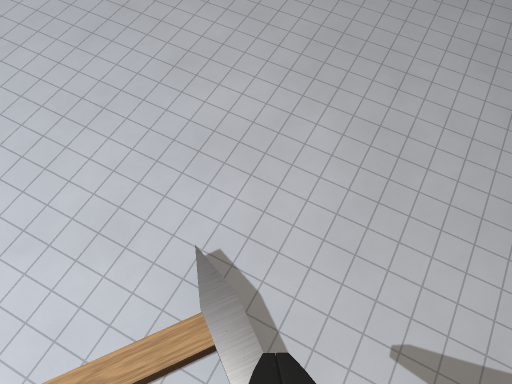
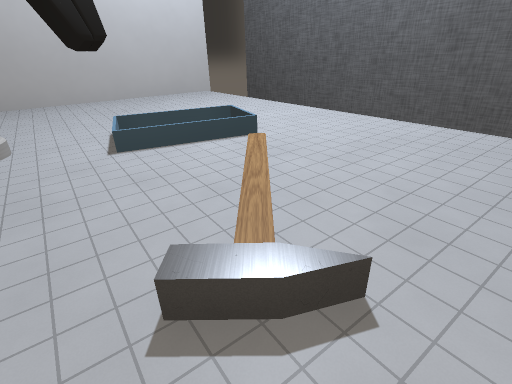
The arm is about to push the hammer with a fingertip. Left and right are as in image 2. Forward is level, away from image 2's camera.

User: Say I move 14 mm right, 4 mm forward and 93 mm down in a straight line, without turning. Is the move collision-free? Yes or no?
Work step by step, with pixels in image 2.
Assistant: Path of the gripper's tip: (90, 46) to (186, 279)
Height above the table: 107 mm to 14 mm
After 83 mm, a finger hits the hammer at (174, 263).
Answer: No
